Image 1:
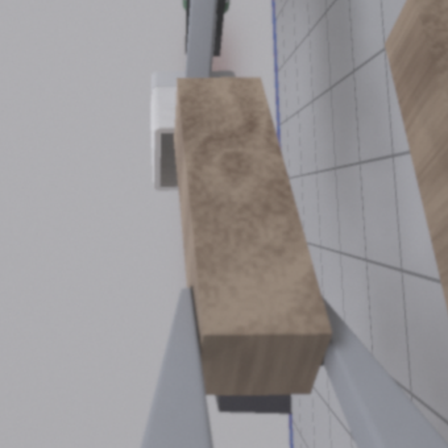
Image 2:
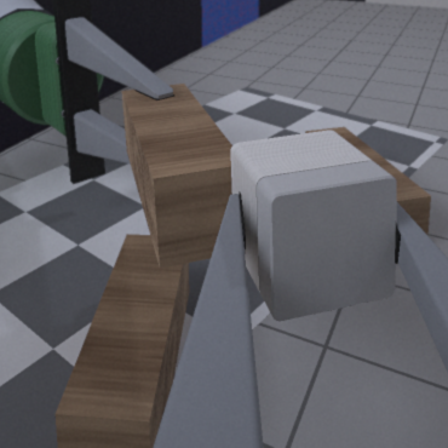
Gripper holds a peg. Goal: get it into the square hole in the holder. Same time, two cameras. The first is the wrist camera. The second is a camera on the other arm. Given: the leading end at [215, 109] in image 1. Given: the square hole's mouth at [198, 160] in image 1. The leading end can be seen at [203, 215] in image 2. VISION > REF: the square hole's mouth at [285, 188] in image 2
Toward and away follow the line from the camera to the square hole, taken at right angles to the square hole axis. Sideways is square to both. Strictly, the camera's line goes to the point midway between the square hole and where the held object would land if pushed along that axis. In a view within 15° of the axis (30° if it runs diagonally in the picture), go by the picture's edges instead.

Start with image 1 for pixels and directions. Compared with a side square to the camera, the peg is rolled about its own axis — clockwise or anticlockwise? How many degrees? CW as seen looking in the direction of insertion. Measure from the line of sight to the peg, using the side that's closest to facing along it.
clockwise, 12°

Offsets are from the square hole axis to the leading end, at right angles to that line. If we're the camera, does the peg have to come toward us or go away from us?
away from us

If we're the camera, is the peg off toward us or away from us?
toward us
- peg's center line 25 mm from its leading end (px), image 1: [223, 154]
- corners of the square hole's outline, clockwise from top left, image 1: [160, 133], [240, 132], [233, 186], [159, 186]
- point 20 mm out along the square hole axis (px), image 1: [202, 196]
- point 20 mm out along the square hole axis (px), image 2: [265, 165]
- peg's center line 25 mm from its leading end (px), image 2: [187, 183]
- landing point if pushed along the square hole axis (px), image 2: [203, 216]
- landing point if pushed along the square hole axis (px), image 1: [215, 108]
